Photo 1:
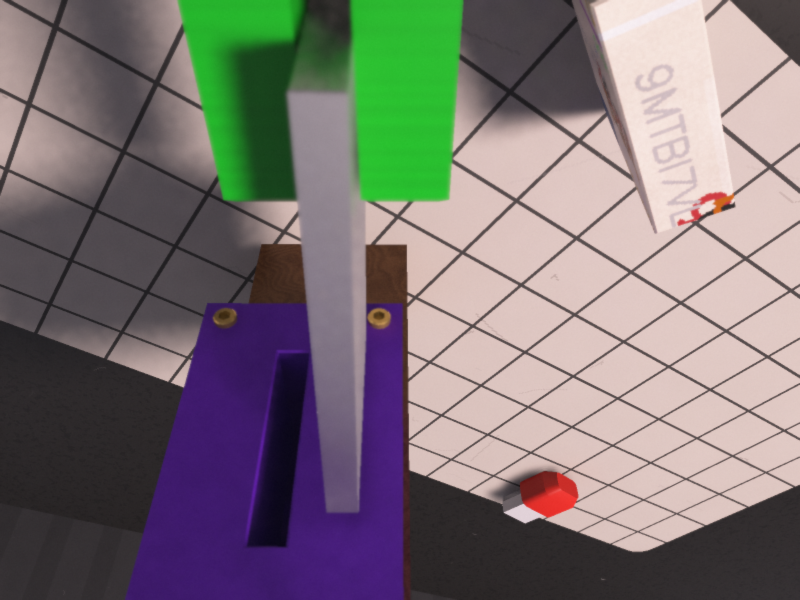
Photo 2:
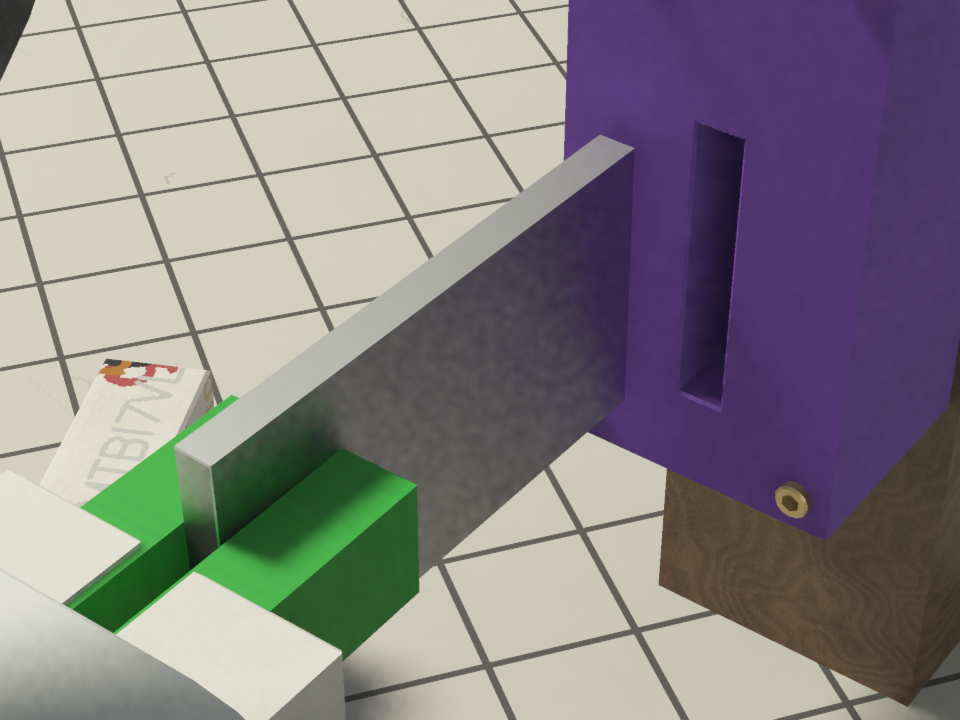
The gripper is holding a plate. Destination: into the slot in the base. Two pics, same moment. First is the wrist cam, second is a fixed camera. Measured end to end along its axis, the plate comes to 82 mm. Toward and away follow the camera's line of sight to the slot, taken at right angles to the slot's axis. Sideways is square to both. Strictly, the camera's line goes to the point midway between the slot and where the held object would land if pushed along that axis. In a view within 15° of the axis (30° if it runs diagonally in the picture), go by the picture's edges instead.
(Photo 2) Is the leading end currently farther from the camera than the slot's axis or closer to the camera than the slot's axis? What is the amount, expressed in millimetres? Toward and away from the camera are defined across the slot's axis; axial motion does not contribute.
farther, 11 mm
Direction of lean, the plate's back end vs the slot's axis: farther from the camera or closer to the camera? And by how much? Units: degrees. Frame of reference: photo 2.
farther, 2°
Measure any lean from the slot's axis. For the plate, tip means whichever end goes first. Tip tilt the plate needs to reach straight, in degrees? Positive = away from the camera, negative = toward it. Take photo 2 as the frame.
+2°
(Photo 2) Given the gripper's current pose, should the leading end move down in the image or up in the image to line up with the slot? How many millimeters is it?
down, 9 mm
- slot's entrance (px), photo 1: [281, 437]
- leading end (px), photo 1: [348, 413]
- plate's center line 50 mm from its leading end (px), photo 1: [341, 219]
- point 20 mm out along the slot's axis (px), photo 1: [267, 377]
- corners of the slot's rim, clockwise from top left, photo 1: [278, 351], [309, 351], [285, 545], [246, 545]
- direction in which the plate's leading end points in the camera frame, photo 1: [-0.03, 0.71, 0.70]
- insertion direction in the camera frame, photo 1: [0.00, 0.70, 0.72]
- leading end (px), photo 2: [613, 271]
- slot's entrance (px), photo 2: [708, 272]
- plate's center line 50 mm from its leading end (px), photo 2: [385, 454]
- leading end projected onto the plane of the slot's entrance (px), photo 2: [625, 262]
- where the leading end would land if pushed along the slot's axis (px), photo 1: [349, 421]
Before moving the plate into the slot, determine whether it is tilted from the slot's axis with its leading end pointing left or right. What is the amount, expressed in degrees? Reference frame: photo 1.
left, 2°
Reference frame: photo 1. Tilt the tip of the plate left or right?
Right
